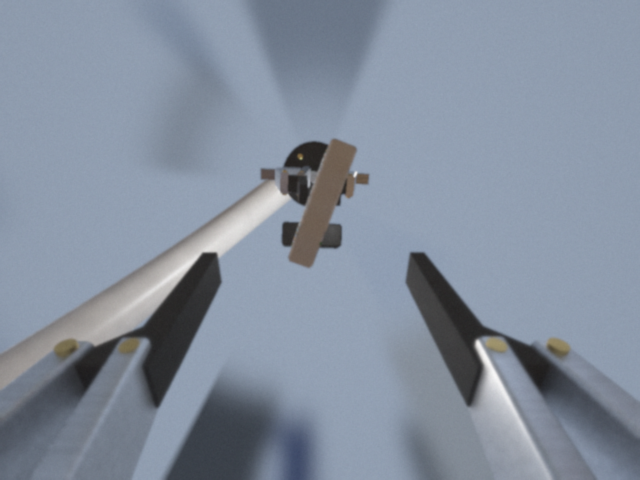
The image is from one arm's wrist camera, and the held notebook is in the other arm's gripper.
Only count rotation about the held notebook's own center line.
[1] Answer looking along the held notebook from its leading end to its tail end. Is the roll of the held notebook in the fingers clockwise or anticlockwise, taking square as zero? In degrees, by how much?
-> 18° clockwise
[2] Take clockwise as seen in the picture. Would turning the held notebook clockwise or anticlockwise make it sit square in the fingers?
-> anticlockwise
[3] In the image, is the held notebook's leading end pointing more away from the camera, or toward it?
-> toward
